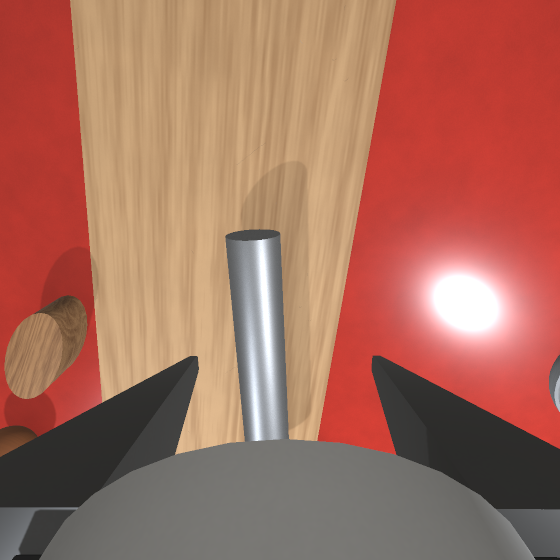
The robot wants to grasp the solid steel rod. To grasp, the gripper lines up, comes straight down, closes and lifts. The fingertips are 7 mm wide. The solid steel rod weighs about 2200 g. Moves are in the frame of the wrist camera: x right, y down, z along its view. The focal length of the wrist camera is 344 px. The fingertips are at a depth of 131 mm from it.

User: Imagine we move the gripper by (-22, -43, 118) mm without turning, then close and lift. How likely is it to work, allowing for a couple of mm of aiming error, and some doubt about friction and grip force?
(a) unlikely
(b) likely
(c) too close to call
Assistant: a
